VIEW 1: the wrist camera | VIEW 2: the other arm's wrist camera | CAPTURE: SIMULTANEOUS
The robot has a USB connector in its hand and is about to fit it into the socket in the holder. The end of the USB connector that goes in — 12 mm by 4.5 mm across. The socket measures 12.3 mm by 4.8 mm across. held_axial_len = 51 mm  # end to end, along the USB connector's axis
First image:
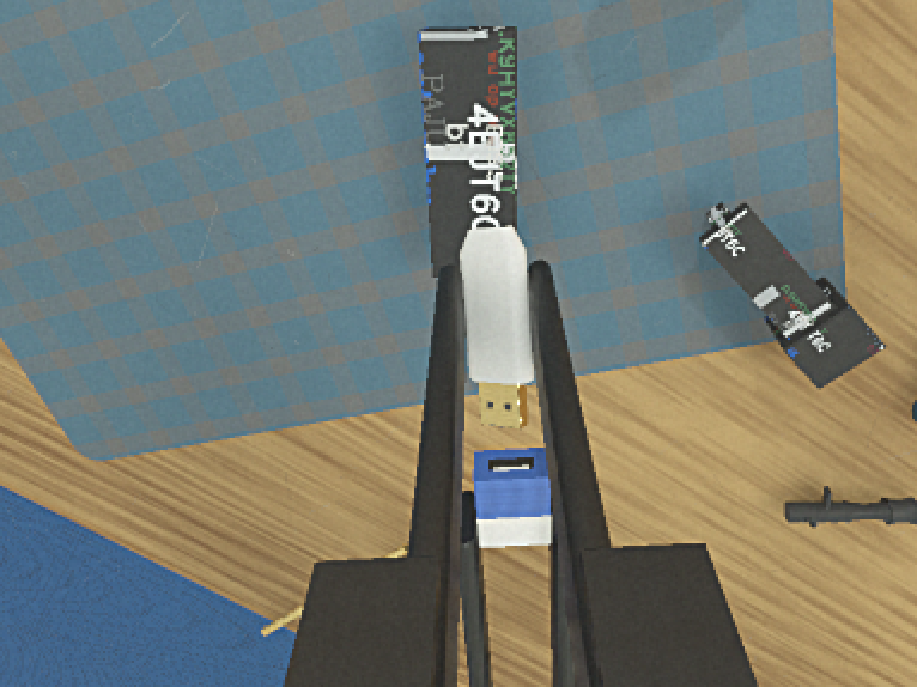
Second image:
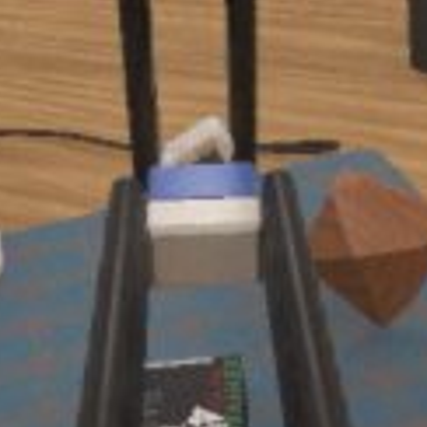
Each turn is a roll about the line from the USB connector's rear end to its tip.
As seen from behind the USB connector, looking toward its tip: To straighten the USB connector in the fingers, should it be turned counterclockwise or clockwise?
Counterclockwise
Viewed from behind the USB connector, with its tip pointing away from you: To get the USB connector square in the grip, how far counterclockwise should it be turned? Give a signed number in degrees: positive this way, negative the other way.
31
